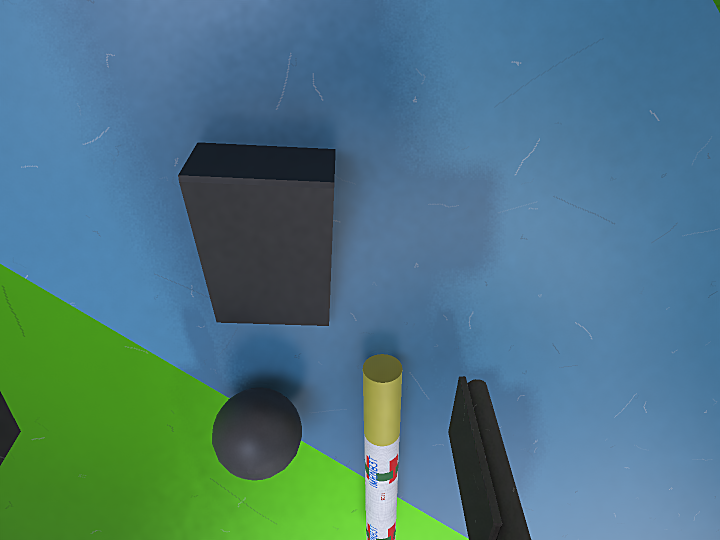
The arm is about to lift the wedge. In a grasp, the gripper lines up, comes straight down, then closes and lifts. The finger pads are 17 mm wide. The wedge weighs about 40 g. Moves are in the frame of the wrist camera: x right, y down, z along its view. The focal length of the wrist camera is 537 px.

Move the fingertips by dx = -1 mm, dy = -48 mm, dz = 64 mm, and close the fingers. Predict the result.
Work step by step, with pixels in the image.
Open fingertips: [135, 202] and [415, 207]
Their height above the table: 10 mm
Way in: clear.
The fingers overlap it by 13 mm from their tips.
Width at the pads: 44 mm
Once gripped, the pads press on it head-on.
Weight: about 40 g
Center of mass: [267, 231], 11 mm horizontally from the middle of where it's gripped
The pads can hold that.
Answer: It's held firmly, and lifts cleanly.

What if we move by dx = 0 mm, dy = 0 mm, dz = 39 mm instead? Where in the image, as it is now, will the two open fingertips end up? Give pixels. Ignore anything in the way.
[102, 367] and [430, 369]
